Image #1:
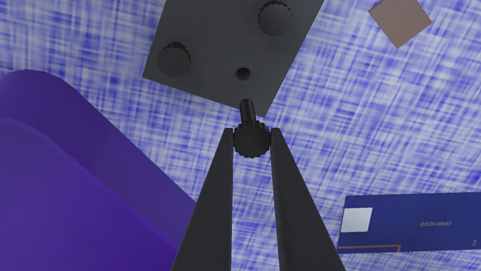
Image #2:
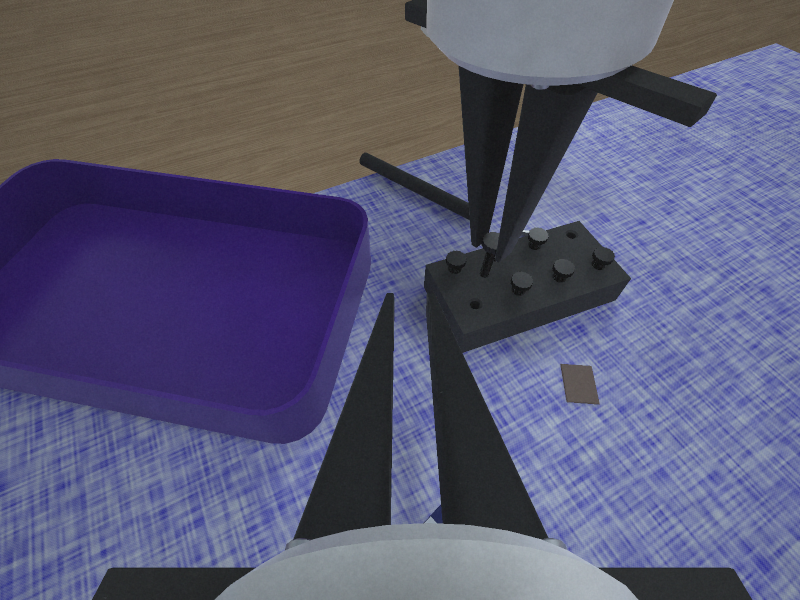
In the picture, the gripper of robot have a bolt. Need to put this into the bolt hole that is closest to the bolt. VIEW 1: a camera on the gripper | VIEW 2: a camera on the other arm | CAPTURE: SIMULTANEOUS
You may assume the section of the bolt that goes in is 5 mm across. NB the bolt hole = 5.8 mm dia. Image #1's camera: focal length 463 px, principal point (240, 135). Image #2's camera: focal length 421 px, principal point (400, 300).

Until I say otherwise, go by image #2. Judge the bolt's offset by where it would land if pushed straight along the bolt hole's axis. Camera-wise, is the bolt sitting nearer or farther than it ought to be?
farther
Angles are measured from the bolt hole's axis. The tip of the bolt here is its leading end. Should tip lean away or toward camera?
away
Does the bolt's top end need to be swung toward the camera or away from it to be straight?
The top end needs to be swung toward the camera.
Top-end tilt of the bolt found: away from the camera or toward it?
The top end is tilted 2° away from the camera.
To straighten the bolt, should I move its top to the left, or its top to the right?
Top to the left
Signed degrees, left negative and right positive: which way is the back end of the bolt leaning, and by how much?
+2°
